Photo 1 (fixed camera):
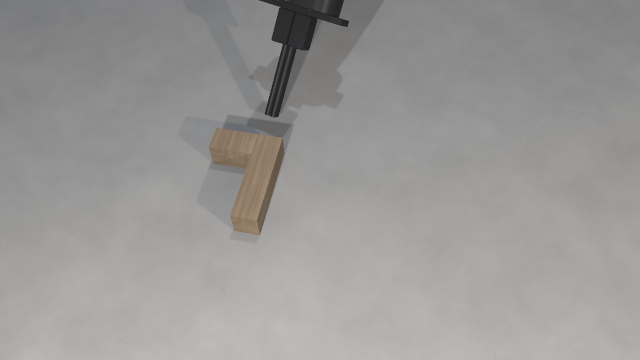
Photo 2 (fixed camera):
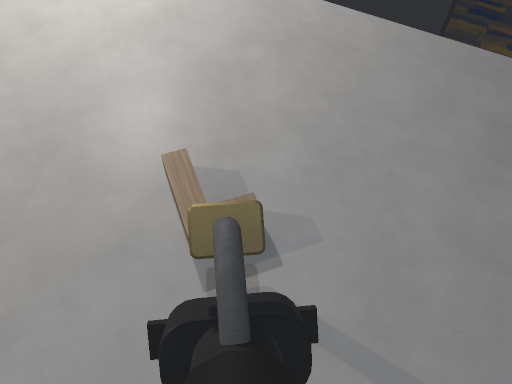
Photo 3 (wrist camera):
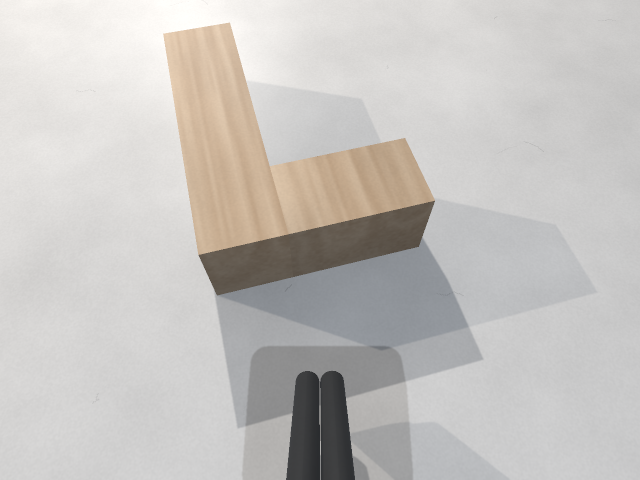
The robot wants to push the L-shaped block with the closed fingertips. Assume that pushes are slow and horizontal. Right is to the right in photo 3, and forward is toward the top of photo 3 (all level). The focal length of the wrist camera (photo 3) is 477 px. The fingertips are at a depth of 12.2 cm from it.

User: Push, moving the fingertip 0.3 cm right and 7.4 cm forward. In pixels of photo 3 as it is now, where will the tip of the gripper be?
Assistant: [328, 167]

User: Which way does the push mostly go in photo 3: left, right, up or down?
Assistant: up

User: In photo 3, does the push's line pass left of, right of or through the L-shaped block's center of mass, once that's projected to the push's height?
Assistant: Right of it

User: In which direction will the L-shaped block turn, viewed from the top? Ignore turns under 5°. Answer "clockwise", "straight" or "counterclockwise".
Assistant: counterclockwise
